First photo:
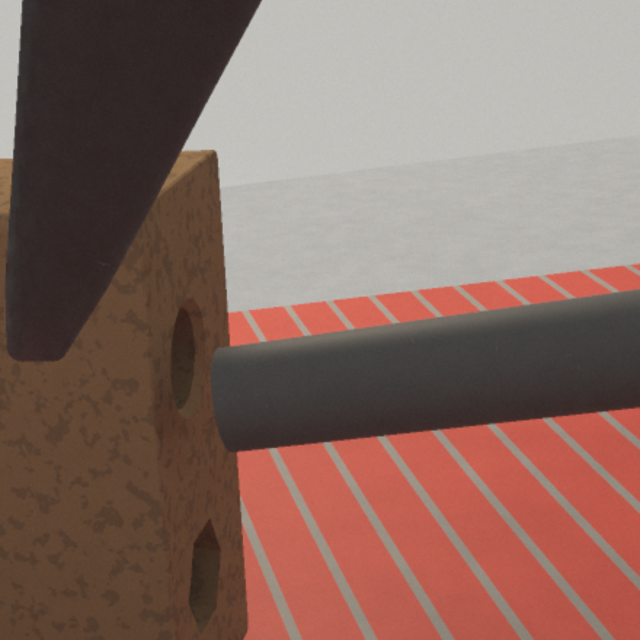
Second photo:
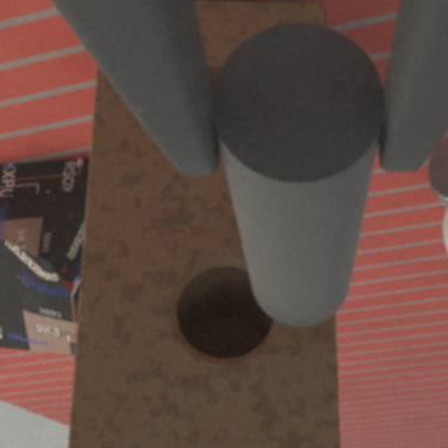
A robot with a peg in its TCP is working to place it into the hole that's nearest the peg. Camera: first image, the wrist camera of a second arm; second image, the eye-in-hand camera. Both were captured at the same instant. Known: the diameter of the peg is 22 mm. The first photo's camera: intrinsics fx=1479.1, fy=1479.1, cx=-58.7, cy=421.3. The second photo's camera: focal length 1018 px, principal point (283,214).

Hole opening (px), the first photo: (188,358)
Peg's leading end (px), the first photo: (225,400)
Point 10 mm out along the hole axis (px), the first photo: (233,359)
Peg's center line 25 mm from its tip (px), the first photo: (347,384)
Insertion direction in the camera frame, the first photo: [-0.90, -0.04, 0.44]
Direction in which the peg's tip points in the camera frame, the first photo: [-0.90, 0.12, 0.42]
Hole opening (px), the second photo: (225,308)
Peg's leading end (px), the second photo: (300,277)
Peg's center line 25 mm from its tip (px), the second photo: (300,249)
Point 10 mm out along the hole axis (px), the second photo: (225,294)
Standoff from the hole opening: 12.4 mm
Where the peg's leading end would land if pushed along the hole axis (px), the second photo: (296,296)
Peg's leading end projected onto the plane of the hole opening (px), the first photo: (167,398)
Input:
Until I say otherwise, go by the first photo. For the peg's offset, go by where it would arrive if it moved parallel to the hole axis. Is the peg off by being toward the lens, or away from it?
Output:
Toward the lens, 14.4 mm.
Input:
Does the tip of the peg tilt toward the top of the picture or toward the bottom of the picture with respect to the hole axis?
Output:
Down
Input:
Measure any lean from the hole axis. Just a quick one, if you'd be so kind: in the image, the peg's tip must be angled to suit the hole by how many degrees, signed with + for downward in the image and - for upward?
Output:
-8.9°
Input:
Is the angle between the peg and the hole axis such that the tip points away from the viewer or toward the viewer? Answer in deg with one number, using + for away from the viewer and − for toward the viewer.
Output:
-1.4
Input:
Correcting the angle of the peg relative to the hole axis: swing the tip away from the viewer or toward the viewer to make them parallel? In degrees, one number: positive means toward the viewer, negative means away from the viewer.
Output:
-1.4
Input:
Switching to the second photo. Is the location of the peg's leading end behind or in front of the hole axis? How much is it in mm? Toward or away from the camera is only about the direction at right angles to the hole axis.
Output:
Behind, 4.8 mm
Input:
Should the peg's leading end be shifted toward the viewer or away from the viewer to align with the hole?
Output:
Toward
